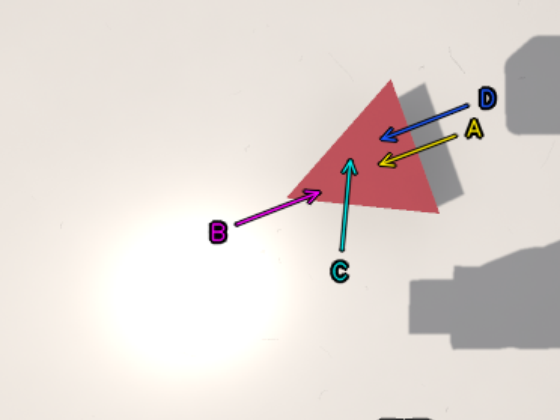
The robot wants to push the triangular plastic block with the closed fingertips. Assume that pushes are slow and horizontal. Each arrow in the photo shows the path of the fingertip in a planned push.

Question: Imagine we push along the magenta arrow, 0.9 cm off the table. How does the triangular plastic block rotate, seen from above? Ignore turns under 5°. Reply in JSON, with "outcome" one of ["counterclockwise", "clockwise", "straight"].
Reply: {"outcome": "straight"}
